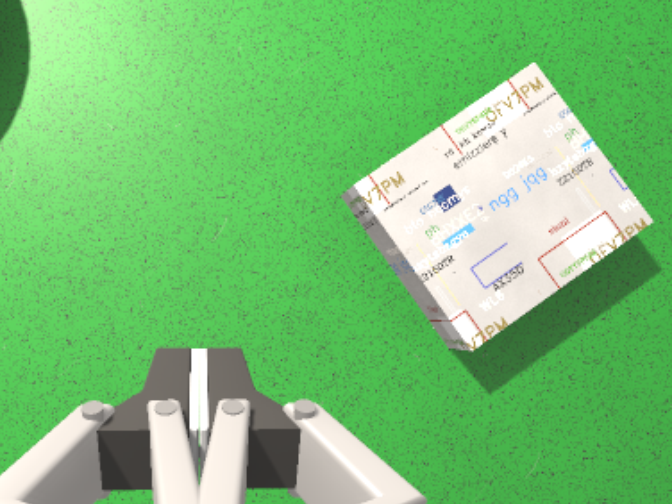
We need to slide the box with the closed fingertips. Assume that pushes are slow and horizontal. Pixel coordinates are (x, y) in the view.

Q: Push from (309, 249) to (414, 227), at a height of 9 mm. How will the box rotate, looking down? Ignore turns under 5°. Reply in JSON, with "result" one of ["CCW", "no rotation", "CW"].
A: {"result": "no rotation"}
